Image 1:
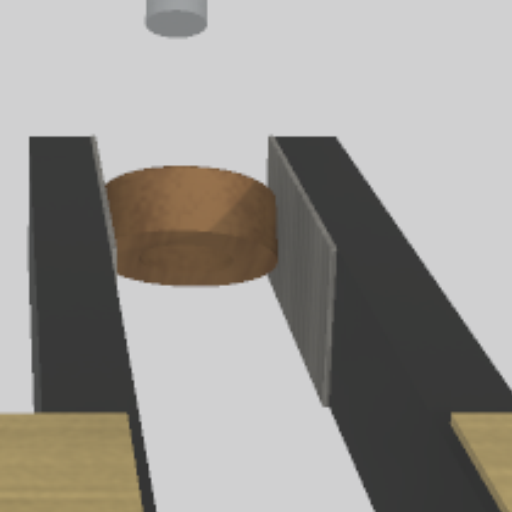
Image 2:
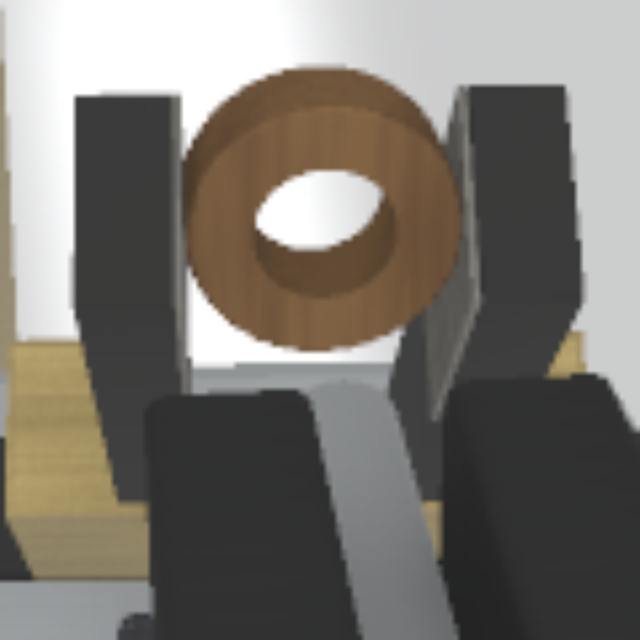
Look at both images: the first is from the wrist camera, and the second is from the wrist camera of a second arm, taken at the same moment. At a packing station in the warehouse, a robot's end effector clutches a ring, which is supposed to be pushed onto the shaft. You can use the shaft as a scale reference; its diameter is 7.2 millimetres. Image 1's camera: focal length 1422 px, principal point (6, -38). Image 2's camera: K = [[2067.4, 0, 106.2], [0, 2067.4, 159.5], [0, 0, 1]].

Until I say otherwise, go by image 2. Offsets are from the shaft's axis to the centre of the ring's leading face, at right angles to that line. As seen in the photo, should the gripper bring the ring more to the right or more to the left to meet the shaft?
It should bring it more to the left.
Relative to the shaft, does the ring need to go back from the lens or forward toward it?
Back from the lens, 2 mm.
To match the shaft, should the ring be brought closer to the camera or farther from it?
Farther
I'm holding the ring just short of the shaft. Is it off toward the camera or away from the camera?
It's off toward the camera.
